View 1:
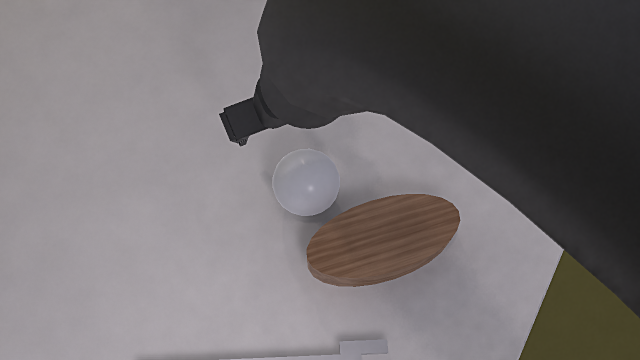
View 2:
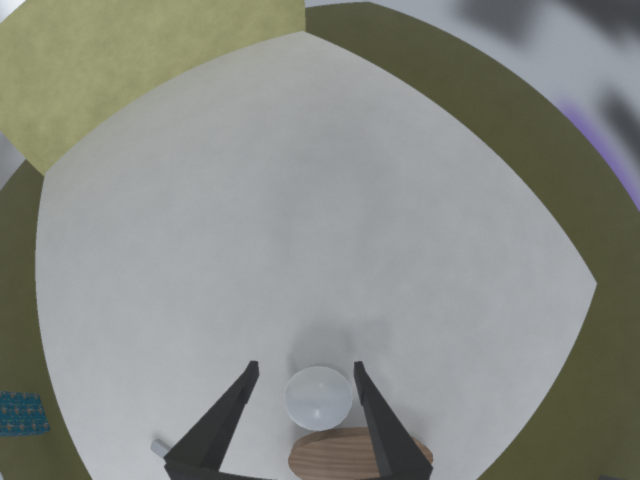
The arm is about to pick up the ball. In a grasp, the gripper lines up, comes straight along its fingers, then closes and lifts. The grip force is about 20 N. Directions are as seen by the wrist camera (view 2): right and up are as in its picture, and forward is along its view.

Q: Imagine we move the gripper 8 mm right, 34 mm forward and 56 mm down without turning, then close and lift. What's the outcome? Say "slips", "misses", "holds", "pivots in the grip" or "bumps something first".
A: holds
